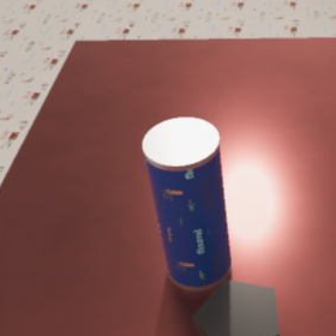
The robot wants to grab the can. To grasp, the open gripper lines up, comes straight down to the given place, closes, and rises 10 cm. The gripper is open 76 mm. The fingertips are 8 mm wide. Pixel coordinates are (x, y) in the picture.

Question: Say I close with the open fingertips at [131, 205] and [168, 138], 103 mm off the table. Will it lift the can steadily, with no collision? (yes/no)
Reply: no
